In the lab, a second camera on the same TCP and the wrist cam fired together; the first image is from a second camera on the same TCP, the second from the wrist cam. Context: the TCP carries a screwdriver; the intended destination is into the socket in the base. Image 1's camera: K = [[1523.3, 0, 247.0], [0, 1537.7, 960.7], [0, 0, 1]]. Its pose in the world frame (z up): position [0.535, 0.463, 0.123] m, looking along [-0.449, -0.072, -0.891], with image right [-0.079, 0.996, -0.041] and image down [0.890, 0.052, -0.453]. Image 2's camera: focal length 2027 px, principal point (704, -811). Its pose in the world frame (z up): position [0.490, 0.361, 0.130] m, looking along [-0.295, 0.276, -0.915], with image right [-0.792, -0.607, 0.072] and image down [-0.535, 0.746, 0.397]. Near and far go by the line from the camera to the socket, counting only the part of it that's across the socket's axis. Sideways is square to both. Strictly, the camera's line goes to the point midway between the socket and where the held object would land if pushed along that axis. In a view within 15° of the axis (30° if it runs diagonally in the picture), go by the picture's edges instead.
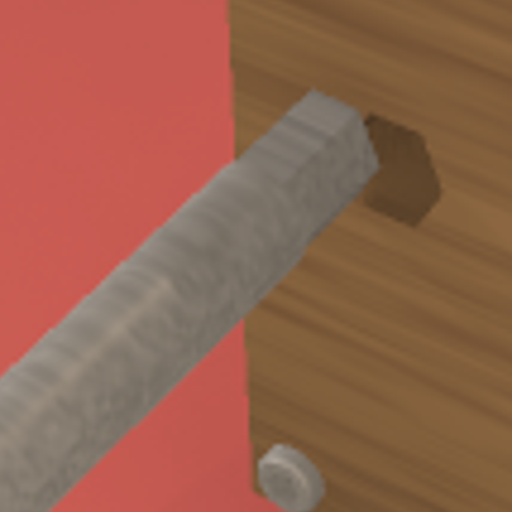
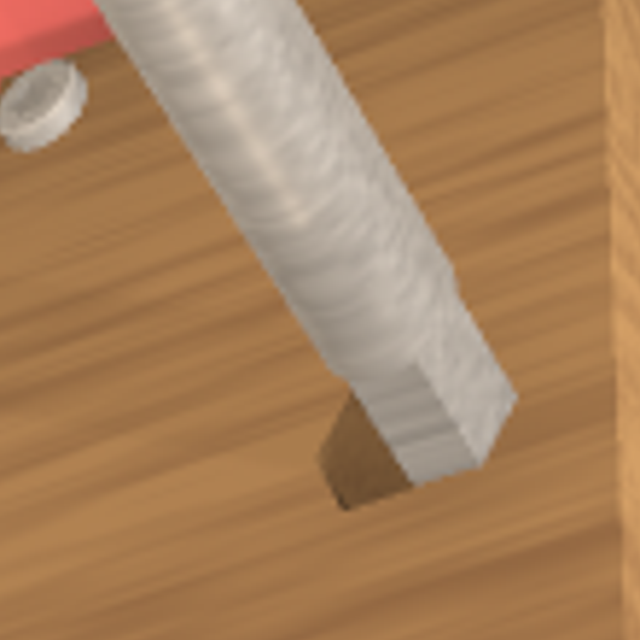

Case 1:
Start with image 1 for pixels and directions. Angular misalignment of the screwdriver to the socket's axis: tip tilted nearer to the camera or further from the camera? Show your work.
Tip at (338, 140)
30 mm back along its center line: (89, 382)
If it were straight, that would be at (95, 379)
The difference has a component of 6.4 px further from the camera
At about 7.7 px/mm, that's 6.4 / 7.7 = 0.8 mm
Its rear end leans asin(0.8 / 30) = 2° that way, so its tip points nearer to the camera
So: Nearer
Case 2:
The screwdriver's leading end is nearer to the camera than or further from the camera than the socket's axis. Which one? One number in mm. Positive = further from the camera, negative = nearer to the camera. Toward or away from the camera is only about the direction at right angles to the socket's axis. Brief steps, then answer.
Image 1: tip at (338, 140), socket at (393, 172)
Image 2: tip at (455, 421), socket at (383, 436)
Let g be the gap along the axis, d the offset away from image 1's camera, and s the offset downward in image 1
s ≈ -4.4 mm
In image 1 it looks 1.7 mm out along the axis: 0.72 g + 0.69 d + 0.02 s = 1.7
In image 2 it looks 3.6 mm across the axis (right is positive): 0.94 d - 0.34 s = 3.6
Solving: g = 0.3 mm, d = 2.2 mm
So: 2.2
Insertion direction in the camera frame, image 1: [0.58, -0.73, 0.35]
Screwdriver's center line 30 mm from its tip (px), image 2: (239, 68)
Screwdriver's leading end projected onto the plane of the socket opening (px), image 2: (457, 424)
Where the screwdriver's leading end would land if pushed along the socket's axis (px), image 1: (340, 139)
